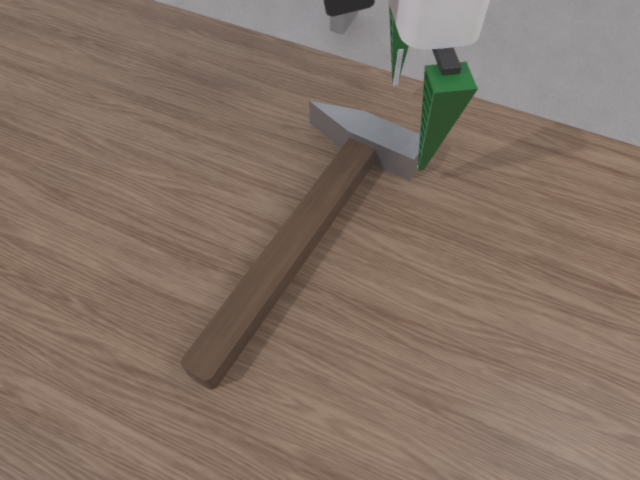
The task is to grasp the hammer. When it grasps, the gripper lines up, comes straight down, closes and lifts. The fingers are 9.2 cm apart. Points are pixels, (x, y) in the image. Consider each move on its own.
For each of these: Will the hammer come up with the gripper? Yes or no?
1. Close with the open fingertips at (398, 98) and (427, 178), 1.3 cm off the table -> No
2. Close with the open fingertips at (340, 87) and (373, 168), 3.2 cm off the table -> No
